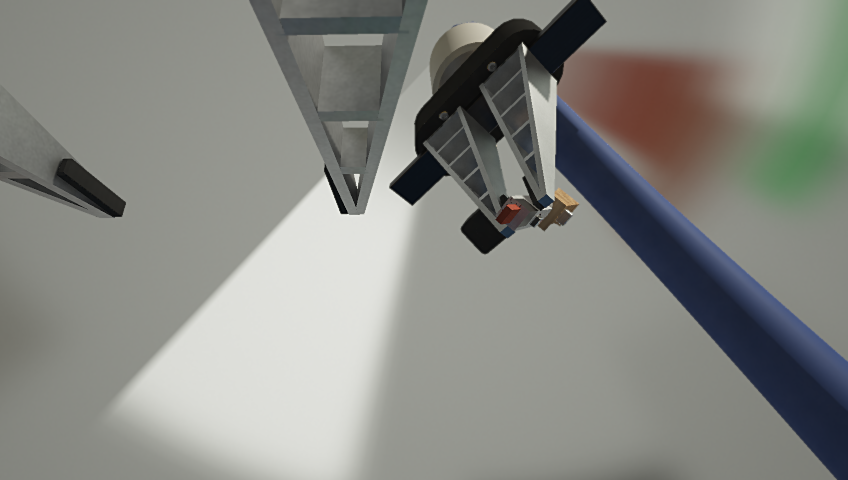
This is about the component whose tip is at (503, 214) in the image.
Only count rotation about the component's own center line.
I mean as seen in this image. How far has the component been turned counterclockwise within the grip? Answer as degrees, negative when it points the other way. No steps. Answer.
11
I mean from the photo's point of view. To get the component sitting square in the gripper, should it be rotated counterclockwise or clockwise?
clockwise
